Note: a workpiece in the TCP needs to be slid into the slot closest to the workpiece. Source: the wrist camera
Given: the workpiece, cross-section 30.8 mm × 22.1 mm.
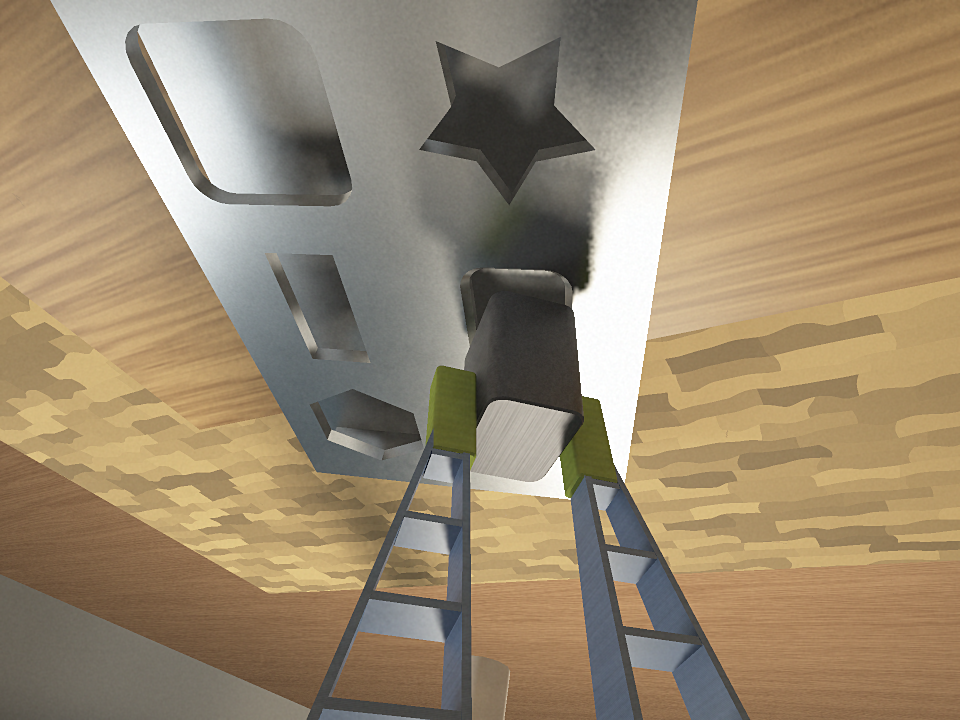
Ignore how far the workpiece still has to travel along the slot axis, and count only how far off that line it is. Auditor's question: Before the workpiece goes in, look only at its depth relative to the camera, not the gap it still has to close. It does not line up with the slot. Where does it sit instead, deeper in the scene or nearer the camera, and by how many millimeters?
Deeper in the scene, 2 mm
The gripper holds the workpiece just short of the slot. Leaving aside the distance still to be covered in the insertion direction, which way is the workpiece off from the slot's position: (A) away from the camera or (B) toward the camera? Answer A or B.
A
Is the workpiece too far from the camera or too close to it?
Too far from the camera, by 2 mm.
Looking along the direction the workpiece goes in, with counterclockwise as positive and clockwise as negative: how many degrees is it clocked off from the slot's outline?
-22°
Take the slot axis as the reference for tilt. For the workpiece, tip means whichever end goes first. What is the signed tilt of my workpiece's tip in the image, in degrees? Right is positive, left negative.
-8°
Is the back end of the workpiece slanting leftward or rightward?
It slants rightward.
